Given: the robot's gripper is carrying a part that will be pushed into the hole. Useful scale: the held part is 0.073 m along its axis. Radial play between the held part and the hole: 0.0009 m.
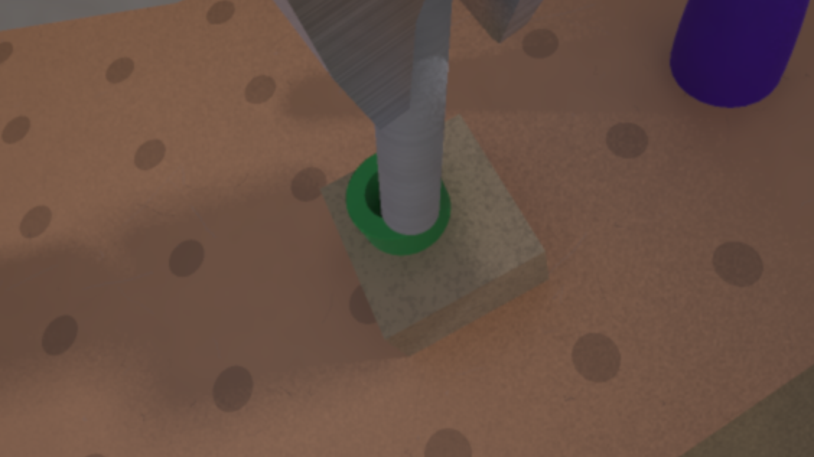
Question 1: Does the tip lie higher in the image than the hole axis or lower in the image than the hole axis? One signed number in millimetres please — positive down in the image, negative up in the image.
10.3
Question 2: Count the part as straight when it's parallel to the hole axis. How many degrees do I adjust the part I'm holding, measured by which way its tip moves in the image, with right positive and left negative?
12°
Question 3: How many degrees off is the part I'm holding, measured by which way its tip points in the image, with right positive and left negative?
-12°
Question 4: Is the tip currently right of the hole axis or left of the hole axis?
right
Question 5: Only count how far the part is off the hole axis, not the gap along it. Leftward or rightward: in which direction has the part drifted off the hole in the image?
Rightward
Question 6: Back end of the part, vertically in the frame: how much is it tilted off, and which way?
9°, up
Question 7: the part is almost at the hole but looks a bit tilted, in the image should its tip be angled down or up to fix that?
its tip should be angled up.
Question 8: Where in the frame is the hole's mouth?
[392, 191]
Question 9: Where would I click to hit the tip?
[410, 209]
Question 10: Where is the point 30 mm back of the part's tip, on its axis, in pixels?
[409, 113]
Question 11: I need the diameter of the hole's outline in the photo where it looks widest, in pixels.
59 px
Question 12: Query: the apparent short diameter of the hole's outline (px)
52 px
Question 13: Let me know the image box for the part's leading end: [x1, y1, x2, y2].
[381, 184, 439, 234]
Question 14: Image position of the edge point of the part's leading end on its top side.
[410, 184]
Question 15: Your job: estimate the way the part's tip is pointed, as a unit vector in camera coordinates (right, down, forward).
[-0.01, 0.61, 0.79]
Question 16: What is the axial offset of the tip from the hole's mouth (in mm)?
14.2 mm
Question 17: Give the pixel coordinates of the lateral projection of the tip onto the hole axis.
[375, 164]
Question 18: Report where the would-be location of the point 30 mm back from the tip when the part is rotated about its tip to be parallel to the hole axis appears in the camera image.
[367, 139]
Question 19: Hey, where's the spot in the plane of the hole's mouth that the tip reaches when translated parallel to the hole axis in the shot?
[425, 232]
